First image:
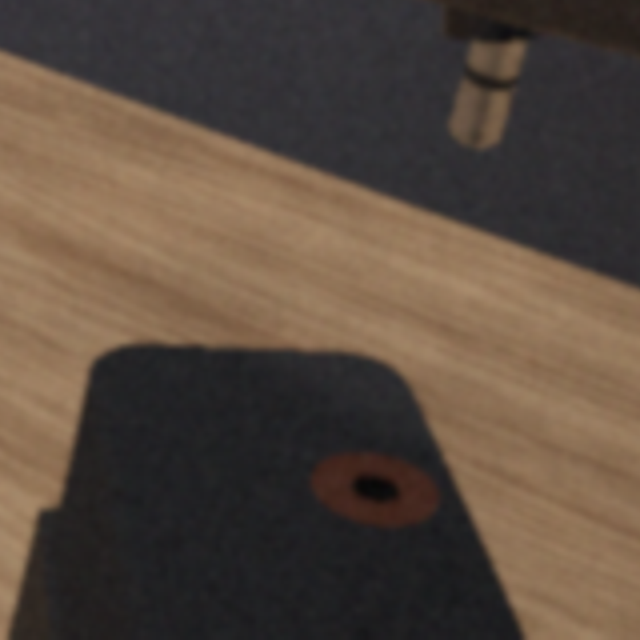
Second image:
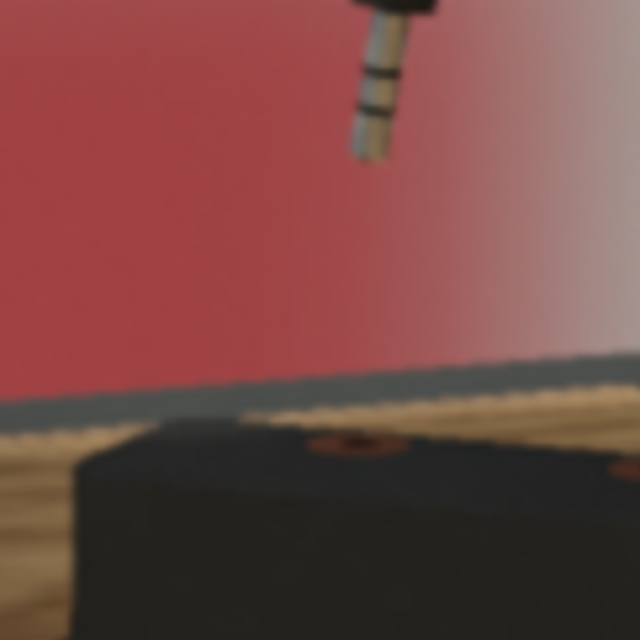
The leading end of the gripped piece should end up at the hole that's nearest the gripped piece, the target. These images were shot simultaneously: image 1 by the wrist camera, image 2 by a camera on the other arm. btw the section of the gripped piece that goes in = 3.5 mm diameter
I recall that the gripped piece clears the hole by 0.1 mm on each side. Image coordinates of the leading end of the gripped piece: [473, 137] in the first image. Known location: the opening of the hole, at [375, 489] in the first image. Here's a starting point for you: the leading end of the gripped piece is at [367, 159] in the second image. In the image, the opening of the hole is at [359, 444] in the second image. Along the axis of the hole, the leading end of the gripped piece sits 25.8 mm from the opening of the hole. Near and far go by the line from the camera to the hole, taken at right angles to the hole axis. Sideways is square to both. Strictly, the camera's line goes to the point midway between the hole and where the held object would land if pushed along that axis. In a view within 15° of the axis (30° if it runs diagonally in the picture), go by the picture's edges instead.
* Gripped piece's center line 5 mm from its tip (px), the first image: [492, 67]
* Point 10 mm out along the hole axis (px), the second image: [361, 334]
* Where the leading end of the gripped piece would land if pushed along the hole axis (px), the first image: [383, 489]
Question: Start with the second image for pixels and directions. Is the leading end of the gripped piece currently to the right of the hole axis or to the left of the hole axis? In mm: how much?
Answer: 0 mm
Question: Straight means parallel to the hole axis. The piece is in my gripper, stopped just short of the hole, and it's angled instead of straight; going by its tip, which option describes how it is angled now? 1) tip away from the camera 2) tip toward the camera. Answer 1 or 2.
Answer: 1
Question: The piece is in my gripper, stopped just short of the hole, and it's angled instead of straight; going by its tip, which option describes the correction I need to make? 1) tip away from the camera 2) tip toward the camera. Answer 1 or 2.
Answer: 2
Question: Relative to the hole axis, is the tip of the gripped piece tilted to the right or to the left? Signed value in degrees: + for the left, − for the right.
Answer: 8
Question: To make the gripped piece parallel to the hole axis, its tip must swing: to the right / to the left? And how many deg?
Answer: Right, 8 degrees
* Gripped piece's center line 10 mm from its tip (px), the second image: [385, 51]
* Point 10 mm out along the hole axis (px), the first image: [411, 360]
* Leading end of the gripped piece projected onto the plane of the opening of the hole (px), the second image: [361, 442]
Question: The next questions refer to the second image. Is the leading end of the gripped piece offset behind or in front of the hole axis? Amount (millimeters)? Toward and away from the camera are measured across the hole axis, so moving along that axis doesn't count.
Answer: Behind, 1 mm
